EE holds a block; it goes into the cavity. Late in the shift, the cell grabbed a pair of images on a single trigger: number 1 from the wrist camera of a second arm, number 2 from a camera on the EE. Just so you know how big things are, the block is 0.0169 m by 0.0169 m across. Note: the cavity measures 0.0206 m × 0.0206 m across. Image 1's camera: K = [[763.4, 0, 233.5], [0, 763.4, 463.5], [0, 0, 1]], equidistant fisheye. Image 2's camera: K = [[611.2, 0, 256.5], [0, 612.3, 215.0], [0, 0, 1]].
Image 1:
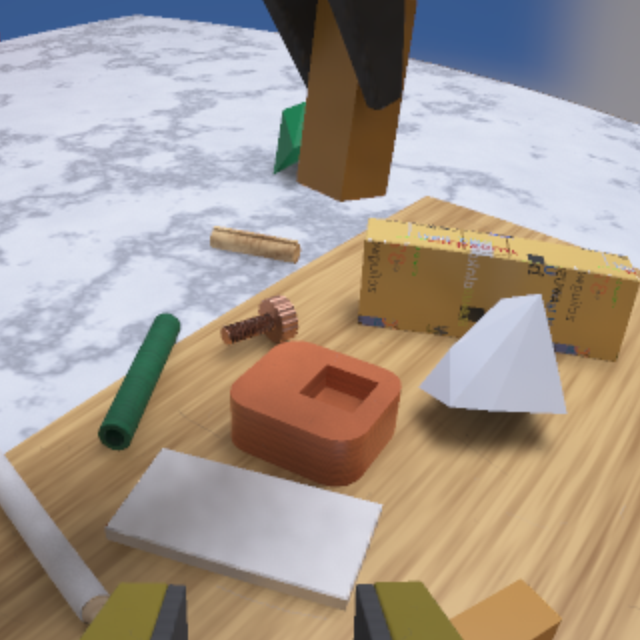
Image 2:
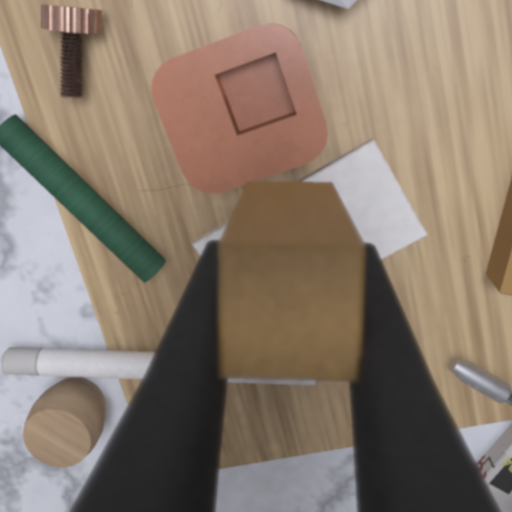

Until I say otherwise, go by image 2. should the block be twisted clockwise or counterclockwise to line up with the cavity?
counterclockwise
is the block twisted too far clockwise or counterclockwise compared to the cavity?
clockwise
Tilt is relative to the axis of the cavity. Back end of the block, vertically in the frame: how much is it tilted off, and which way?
6°, up
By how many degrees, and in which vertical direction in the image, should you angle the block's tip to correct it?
6° up
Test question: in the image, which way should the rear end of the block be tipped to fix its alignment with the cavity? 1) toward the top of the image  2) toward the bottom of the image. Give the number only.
2
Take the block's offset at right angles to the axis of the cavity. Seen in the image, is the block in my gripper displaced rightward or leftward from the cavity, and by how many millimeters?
Rightward, 11.4 mm
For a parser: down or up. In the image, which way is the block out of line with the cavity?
down
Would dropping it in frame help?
No
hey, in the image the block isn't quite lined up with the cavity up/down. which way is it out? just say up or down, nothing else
down
